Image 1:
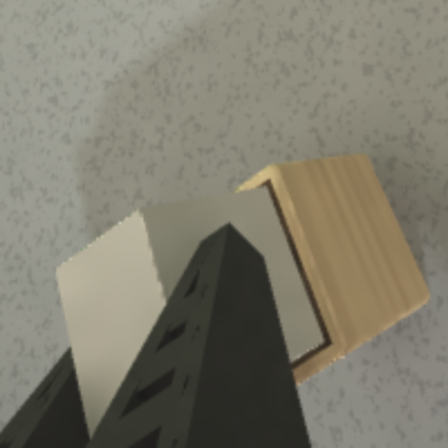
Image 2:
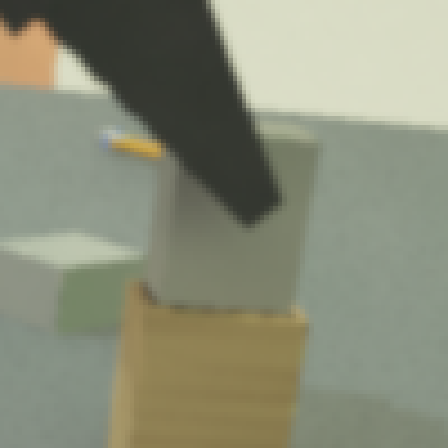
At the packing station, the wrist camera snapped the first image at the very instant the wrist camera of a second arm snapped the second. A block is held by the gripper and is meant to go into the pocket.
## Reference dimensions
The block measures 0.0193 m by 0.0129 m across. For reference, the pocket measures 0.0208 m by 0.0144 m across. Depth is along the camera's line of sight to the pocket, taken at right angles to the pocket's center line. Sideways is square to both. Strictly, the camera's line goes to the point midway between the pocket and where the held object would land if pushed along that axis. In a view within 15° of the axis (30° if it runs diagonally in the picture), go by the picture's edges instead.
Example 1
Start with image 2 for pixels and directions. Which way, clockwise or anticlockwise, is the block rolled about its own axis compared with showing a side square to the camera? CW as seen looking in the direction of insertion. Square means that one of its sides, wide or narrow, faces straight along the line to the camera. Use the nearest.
Anticlockwise
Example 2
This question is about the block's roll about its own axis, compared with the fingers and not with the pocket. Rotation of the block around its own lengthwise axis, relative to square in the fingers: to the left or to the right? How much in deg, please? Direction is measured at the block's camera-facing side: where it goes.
0°
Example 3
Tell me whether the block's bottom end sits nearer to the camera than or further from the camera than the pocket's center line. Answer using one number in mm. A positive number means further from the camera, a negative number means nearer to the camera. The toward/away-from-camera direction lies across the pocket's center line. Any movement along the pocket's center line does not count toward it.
0.0
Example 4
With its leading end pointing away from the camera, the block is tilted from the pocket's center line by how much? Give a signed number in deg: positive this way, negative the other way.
0
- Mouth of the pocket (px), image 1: (257, 284)
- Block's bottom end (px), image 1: (257, 284)
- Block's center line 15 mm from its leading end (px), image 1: (179, 313)
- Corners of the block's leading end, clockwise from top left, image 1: (197, 235), (267, 186), (324, 340), (246, 392)
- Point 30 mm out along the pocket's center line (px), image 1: (75, 351)
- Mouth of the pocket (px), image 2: (217, 299)
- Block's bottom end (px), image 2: (217, 297)
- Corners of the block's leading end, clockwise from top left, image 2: (144, 281), (272, 291), (292, 314), (158, 304)
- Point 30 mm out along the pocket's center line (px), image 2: (247, 84)
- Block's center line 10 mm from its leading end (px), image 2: (227, 228)
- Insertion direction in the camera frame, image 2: [-0.11, 0.91, 0.40]
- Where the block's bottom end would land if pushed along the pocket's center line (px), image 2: (217, 299)
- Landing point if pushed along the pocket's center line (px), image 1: (257, 284)
